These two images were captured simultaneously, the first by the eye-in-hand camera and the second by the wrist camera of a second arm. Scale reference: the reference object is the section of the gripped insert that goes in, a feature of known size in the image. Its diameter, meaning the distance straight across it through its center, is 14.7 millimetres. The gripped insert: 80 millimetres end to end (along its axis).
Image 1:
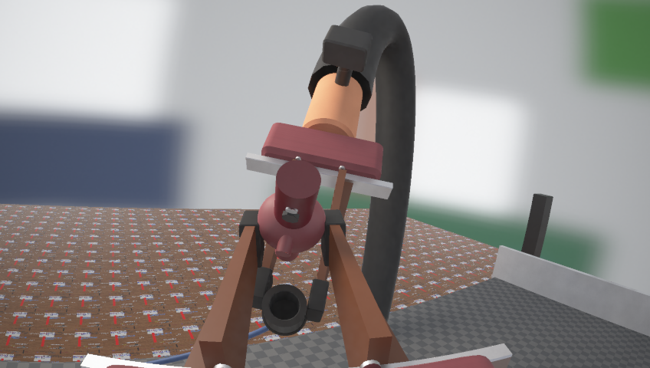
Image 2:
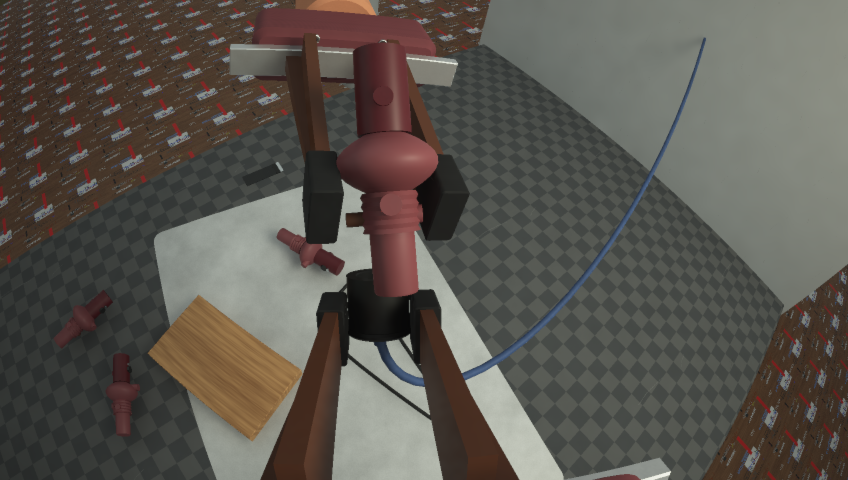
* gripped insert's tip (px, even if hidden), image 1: (287, 250)
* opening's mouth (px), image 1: (284, 305)
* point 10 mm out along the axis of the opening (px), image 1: (284, 300)
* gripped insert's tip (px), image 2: (396, 292)
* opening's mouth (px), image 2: (377, 274)
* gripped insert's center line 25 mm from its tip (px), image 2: (390, 216)
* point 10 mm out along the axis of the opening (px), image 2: (376, 249)
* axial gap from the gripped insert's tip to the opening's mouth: 0.6 mm
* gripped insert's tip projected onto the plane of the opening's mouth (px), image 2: (396, 293)
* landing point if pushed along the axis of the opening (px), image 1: (287, 250)
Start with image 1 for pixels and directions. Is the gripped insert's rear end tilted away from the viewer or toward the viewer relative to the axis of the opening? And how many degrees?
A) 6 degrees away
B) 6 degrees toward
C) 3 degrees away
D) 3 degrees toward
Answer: D
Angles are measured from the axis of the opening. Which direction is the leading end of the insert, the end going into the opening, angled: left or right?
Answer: left
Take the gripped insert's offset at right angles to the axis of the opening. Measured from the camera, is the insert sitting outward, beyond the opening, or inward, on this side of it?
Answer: Outward
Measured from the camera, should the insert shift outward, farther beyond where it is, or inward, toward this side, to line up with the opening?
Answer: Inward
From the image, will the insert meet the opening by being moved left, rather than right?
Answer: Yes
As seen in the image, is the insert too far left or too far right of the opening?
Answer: Too far right
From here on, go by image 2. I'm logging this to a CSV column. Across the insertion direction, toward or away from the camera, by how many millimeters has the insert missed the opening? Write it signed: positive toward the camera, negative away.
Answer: 32.7
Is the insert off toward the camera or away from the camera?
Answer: toward the camera
